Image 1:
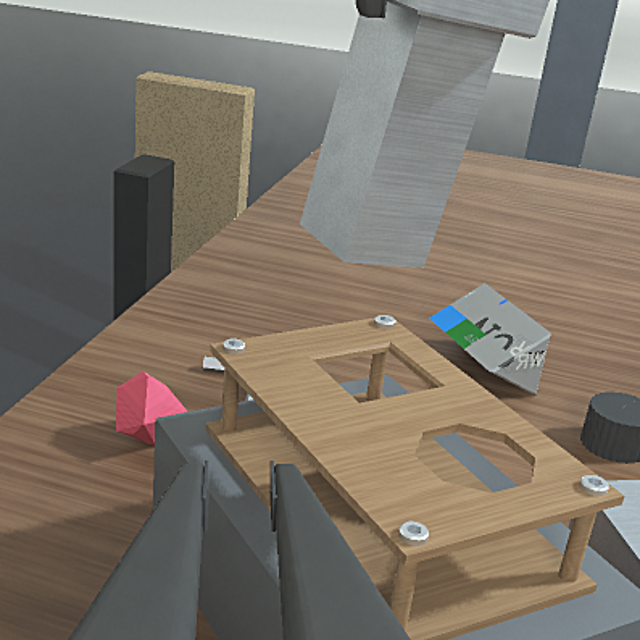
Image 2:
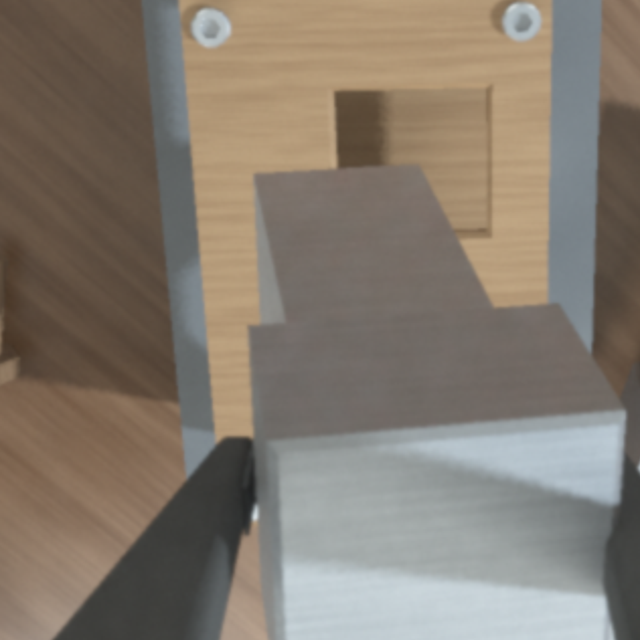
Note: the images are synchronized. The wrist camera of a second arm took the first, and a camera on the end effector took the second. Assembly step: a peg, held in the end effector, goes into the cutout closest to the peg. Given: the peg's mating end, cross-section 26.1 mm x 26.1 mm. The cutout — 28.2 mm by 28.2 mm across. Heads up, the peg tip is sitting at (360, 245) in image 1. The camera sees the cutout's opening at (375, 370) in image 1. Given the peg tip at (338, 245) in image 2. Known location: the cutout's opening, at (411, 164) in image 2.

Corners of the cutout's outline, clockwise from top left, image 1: (313, 356), (389, 343), (440, 385), (360, 400)
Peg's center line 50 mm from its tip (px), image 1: (417, 65)
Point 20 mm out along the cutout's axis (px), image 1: (384, 311)
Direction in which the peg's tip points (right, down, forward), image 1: [-0.24, 0.86, 0.44]
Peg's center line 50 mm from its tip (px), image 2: (386, 392)
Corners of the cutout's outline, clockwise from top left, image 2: (333, 91), (487, 88), (487, 233), (339, 236)
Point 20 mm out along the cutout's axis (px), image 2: (411, 198)
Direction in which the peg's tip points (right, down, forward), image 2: [-0.17, -0.42, 0.89]
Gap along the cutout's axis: 42.0 mm
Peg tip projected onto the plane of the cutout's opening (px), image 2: (349, 166)
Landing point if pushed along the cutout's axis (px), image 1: (343, 377)
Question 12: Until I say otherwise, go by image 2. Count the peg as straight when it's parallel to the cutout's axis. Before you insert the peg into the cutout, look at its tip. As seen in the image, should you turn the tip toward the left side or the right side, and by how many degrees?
The right side, 10 degrees
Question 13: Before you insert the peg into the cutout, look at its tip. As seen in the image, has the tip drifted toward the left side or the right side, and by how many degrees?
The left side, 10 degrees
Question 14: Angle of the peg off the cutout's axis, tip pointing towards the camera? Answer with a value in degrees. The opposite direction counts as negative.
1
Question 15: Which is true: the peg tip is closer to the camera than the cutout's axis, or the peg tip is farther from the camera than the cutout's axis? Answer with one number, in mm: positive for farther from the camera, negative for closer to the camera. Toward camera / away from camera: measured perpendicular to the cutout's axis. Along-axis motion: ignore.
1.5
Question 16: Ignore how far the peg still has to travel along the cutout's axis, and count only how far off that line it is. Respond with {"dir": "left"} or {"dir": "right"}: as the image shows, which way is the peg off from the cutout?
{"dir": "left"}
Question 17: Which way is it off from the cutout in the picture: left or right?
Left
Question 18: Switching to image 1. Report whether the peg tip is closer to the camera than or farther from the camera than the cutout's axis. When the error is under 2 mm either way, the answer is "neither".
Closer
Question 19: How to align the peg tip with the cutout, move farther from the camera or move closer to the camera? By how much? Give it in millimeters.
Farther, 6.9 mm
